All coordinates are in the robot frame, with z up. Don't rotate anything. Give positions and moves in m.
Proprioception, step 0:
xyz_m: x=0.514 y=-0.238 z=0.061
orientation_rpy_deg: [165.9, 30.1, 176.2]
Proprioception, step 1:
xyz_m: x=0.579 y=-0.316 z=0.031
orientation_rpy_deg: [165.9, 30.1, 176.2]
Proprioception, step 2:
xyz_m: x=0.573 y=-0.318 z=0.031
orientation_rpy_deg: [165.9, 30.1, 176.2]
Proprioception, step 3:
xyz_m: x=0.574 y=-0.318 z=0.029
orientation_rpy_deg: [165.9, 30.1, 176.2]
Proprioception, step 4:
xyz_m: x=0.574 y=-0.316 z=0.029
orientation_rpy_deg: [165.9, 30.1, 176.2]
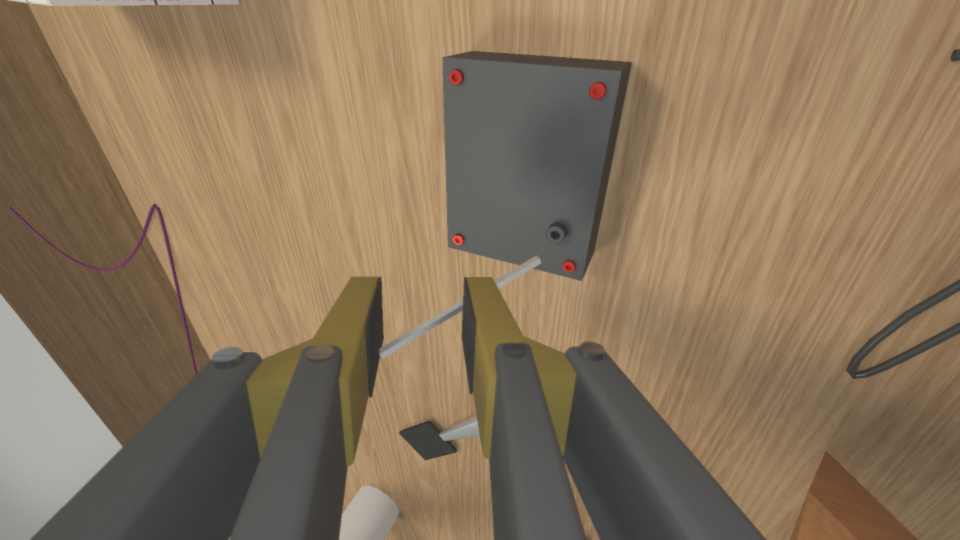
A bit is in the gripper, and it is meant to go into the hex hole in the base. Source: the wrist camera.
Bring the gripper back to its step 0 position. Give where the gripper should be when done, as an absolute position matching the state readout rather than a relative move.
x=0.514 y=-0.238 z=0.061
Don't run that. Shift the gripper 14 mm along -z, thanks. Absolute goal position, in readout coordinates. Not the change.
x=0.574 y=-0.316 z=0.015
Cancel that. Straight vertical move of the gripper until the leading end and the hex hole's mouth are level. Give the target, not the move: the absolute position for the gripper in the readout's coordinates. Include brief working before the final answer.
Now at x=0.574 y=-0.316 z=0.029
Move by x=0.000 y=0.000 z=-0.021
x: 0.574 + 0.000 = 0.574
y: -0.316 + 0.000 = -0.316
z: 0.029 - 0.021 = 0.008
Answer: x=0.574 y=-0.316 z=0.008
